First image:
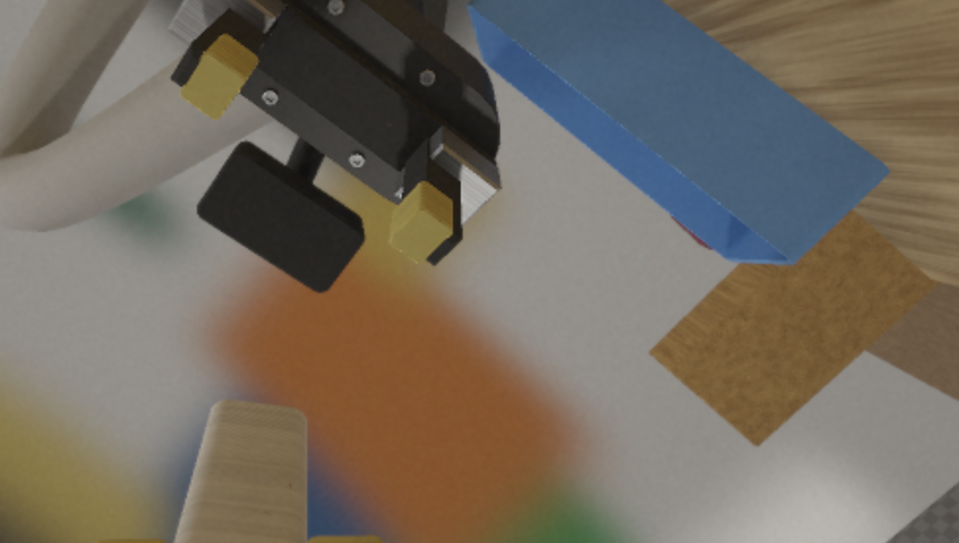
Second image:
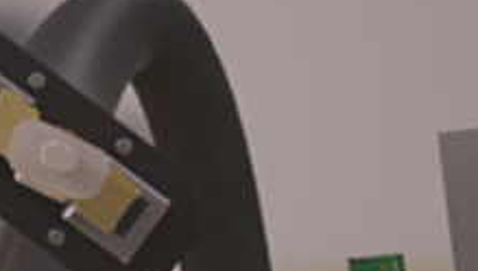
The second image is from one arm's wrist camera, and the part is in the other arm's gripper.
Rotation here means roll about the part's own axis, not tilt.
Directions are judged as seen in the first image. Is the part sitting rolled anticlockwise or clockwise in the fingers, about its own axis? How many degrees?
Clockwise, 11°

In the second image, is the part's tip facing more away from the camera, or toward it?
Toward

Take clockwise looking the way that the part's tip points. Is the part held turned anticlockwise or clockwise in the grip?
Clockwise
